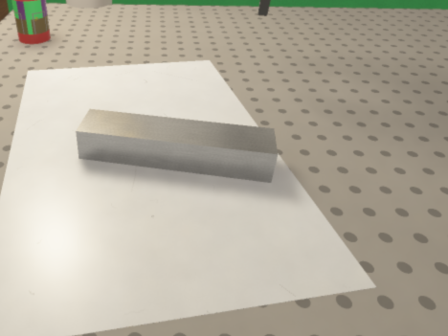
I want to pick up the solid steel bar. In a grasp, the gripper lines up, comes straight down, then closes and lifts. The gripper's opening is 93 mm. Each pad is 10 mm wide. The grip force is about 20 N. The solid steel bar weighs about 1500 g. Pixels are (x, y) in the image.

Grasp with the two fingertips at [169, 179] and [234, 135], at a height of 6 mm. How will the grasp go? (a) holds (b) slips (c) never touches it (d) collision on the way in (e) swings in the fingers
e
